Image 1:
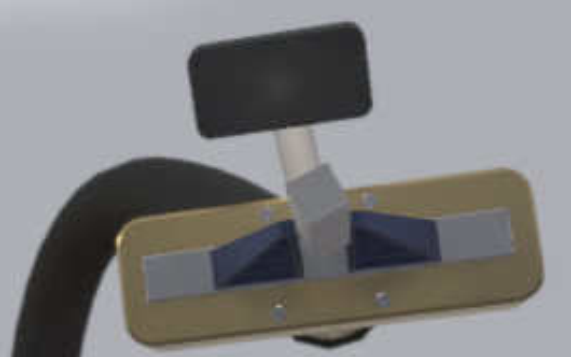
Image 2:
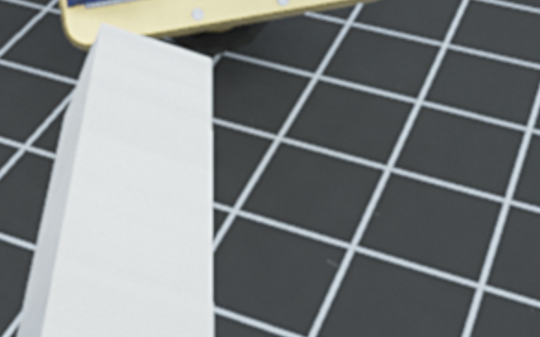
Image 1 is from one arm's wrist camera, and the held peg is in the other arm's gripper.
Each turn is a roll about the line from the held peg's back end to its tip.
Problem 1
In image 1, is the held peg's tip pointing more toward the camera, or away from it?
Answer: Toward
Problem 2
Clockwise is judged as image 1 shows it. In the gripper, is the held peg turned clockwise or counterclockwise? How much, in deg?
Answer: Counterclockwise, 21°
